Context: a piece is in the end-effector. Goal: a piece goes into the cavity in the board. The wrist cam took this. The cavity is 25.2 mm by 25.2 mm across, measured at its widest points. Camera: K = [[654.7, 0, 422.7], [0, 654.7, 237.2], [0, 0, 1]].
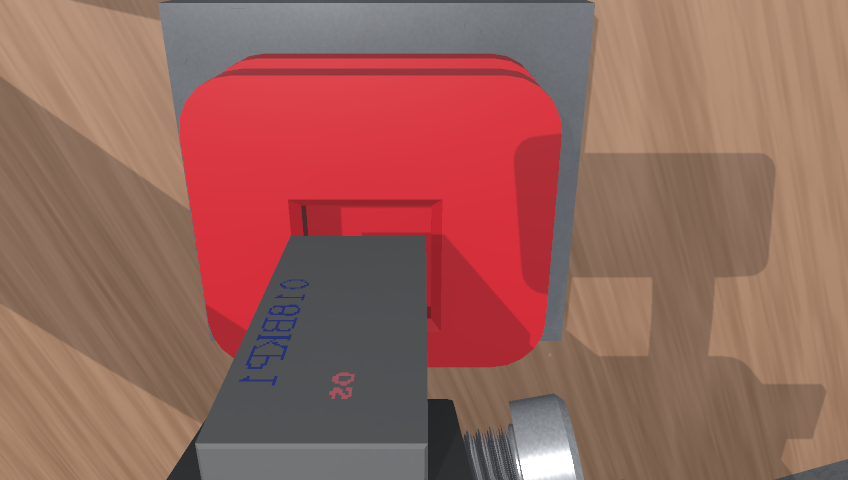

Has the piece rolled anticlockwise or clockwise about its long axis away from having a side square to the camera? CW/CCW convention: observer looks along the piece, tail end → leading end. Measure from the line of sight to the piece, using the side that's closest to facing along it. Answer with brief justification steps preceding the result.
Across its leading end, its midline runs from [296, 294] to [425, 294]
Square to the camera, that would run from [296, 283] to [424, 305]
So it's rolled about 11° anticlockwise
=> anticlockwise
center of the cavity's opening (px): [367, 268]
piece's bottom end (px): [361, 294]
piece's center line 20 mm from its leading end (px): [349, 356]
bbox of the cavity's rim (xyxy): [299, 209, 431, 323]
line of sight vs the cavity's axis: 27°
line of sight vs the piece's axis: 29°
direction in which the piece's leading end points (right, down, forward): [0.00, -0.40, 0.91]
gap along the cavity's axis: 10.4 mm
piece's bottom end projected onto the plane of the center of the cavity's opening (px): [365, 268]
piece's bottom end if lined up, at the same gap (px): [363, 294]
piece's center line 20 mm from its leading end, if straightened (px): [349, 356]
